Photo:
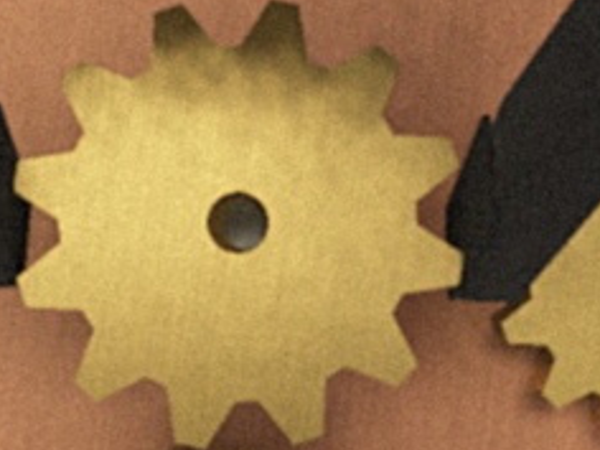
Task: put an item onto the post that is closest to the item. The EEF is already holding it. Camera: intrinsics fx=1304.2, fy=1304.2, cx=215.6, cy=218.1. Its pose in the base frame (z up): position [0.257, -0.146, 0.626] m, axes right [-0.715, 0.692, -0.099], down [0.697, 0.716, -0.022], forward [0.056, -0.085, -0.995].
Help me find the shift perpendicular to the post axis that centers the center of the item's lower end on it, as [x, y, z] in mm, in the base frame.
[-0.5, 0.0, 0.0]

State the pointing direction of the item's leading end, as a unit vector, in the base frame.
[0.06, -0.05, -1.00]

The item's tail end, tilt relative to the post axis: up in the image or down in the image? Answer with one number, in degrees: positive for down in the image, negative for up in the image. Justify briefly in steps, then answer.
Leading end at [237, 226]
10 mm back along its center line: [237, 224]
If it were straight, that would be at [229, 224]
The difference has a component of 0.6 px up in the image
At about 9.51 px/mm, that's 0.6 / 9.51 = 0.1 mm
Its tail end leans asin(0.1 / 10) = 1° that way, so its leading end points down in the image
Answer: -1

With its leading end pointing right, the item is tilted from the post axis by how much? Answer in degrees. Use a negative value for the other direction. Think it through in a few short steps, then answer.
Leading end at [237, 226]
10 mm back along its center line: [237, 224]
If it were straight, that would be at [229, 224]
The difference has a component of 7.9 px right
At about 9.48 px/mm, that's 7.9 / 9.48 = 0.8 mm
Its tail end leans asin(0.8 / 10) = 5° that way, so its leading end points left
Answer: -5

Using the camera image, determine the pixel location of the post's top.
[246, 224]

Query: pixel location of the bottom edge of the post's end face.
[246, 248]

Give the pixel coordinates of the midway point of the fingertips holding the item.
[236, 248]

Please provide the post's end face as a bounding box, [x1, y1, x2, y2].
[221, 199, 270, 248]

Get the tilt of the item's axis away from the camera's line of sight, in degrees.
1°

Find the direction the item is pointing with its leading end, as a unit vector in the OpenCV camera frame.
[0.02, 0.03, 1.00]

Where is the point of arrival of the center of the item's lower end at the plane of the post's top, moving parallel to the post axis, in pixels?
[243, 227]
